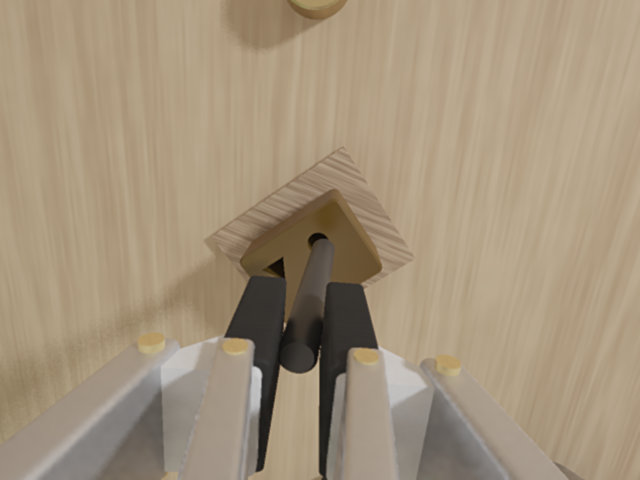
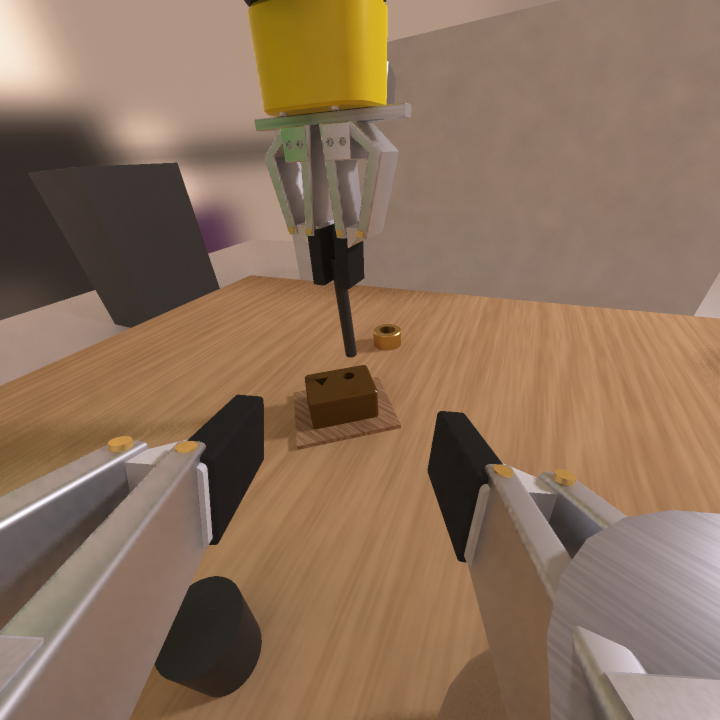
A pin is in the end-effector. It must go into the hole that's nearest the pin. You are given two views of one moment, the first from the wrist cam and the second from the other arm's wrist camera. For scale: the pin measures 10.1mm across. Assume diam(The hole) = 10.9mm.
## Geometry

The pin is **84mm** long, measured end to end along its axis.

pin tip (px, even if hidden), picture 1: (323, 249)
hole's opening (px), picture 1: (318, 243)
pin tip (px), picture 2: (351, 355)
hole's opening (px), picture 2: (348, 375)
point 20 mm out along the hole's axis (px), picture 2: (346, 357)
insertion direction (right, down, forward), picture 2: [0.07, 0.82, 0.57]
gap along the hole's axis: 20.6 mm
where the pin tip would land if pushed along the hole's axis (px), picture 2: (353, 374)
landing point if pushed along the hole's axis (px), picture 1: (324, 236)
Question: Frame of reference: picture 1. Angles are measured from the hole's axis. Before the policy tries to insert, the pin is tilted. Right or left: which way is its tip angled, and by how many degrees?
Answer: Right, 3 degrees
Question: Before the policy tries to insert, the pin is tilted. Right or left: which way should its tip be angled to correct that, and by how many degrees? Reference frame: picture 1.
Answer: Left, 3 degrees
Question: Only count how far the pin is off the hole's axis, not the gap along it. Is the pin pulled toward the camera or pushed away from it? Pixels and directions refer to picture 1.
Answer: pulled
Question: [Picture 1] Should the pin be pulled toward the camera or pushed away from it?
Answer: pushed
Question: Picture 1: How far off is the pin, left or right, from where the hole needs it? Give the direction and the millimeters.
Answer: 2.8 mm right
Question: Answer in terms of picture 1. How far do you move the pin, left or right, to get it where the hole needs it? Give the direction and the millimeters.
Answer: 2.8 mm left
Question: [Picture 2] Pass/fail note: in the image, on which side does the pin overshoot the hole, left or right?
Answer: Right
